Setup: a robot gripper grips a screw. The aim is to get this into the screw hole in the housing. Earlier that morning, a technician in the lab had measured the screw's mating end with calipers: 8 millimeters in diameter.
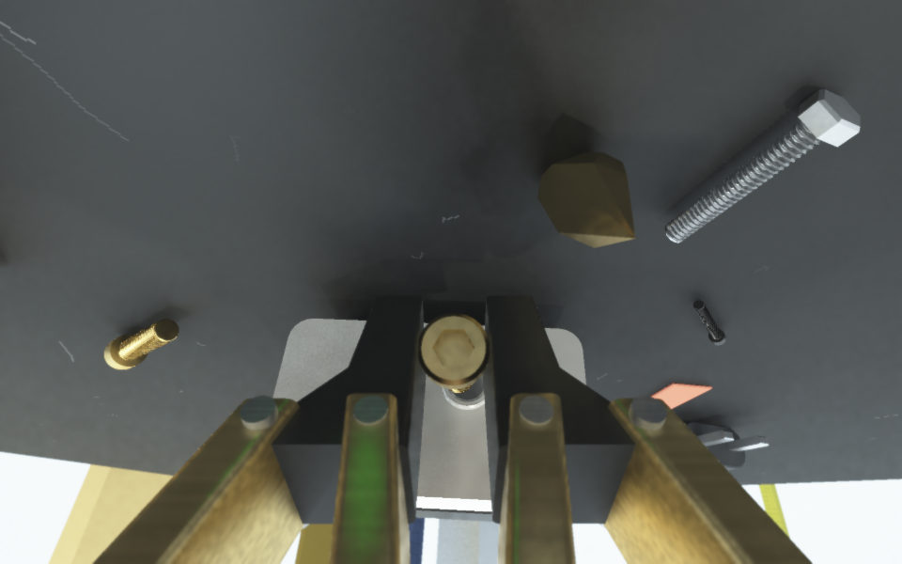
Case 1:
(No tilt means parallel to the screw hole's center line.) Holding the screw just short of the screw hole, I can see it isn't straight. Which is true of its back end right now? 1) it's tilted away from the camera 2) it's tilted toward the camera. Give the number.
2
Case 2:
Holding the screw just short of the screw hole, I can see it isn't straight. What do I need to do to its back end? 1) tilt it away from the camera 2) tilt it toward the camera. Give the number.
1
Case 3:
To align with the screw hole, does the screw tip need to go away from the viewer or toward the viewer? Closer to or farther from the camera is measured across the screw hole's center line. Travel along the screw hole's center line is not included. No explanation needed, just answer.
away
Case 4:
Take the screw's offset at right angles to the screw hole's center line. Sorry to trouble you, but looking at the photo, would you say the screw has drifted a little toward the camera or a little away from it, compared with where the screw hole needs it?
toward
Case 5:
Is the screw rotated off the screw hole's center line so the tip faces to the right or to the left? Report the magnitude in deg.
1° right
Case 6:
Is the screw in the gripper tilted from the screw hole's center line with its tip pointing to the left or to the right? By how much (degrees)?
1° right
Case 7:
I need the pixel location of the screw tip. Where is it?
[458, 377]
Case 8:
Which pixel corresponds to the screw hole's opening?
[467, 381]
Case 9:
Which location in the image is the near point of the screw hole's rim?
[467, 398]
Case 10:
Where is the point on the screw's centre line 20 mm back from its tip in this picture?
[456, 365]
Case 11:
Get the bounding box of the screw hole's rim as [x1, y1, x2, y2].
[449, 364, 485, 398]
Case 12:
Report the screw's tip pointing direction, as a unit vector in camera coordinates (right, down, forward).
[0.03, 0.33, 0.94]
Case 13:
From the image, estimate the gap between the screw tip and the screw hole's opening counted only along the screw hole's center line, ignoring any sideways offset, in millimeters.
7.6
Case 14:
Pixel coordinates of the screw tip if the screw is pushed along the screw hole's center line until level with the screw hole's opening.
[458, 386]
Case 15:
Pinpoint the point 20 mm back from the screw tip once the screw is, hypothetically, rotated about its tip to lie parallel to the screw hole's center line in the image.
[458, 346]
